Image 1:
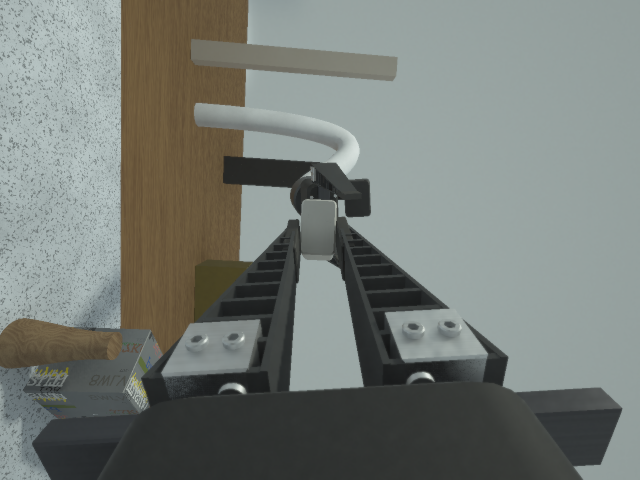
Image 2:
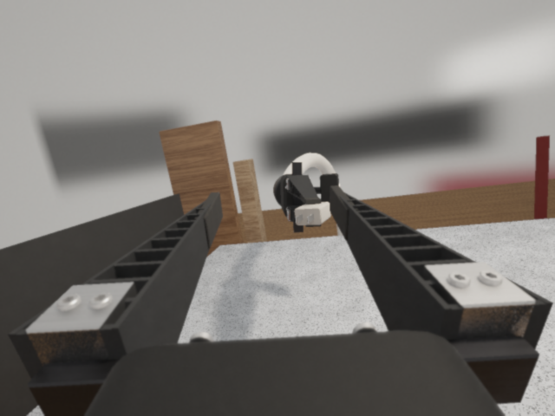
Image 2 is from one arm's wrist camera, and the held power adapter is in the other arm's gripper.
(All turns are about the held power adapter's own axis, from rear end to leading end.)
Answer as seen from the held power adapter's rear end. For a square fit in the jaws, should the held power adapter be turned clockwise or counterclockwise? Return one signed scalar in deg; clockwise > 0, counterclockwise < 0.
-6
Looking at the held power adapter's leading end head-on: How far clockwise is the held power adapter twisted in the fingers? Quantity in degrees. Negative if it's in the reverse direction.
-6
